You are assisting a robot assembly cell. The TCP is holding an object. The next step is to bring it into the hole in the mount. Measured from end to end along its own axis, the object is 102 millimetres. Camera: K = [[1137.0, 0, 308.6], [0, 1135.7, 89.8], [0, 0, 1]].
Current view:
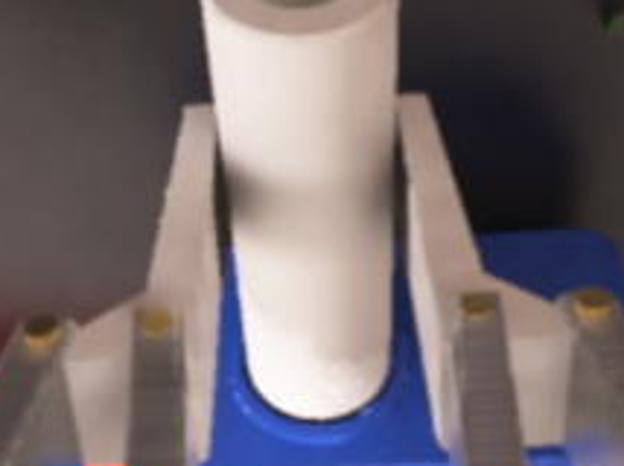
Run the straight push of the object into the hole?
Yes. It's lined up and straight, so slide it straight in.

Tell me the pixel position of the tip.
(319, 354)

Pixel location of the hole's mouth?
(319, 354)

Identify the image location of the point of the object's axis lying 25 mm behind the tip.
(315, 283)

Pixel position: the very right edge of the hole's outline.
(390, 351)

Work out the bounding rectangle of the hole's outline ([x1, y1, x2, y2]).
[249, 296, 390, 418]

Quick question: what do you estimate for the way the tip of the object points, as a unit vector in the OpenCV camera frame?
[0.04, 0.72, 0.69]

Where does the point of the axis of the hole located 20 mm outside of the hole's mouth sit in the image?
(316, 298)

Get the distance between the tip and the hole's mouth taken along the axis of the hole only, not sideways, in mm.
0.2

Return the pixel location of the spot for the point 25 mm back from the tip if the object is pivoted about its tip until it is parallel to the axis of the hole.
(315, 283)

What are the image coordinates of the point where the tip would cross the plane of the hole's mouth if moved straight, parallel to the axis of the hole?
(319, 354)
